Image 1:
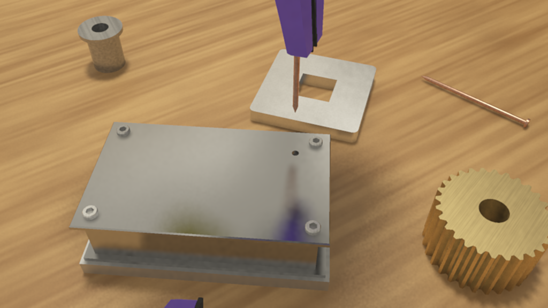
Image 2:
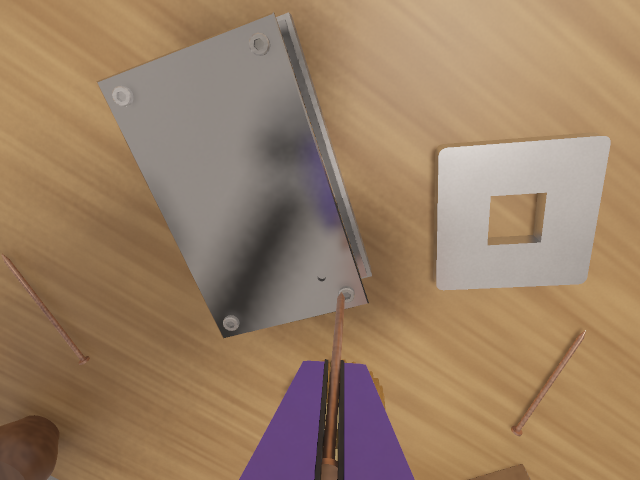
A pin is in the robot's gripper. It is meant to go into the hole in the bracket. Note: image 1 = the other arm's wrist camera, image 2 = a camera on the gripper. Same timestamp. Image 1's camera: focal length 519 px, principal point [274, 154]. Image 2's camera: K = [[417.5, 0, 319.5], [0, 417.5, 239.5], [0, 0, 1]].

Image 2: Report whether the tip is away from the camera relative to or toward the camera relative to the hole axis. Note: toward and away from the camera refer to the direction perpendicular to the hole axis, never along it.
Toward
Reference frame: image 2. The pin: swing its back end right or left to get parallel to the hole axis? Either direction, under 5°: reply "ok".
ok
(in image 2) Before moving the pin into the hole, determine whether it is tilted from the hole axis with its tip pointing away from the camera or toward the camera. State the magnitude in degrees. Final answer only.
0°
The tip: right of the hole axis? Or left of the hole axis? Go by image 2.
Right
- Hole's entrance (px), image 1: [295, 153]
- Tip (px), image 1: [295, 112]
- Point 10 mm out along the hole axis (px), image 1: [296, 133]
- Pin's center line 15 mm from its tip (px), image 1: [296, 78]
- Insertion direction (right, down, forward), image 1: [0.00, 0.69, 0.73]
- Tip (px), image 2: [341, 292]
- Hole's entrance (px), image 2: [321, 277]
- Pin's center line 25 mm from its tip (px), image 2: [336, 352]
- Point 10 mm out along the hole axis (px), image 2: [319, 294]
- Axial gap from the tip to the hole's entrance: 13.5 mm
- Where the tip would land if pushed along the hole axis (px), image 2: [342, 269]
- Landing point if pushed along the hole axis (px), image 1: [293, 139]
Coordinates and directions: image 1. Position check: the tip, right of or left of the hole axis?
Left
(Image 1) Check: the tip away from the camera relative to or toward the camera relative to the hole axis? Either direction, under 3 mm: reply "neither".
Away
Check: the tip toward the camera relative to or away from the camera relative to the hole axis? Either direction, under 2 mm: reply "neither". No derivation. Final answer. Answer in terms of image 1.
Away
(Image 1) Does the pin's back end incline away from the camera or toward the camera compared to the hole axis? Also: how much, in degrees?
1° toward
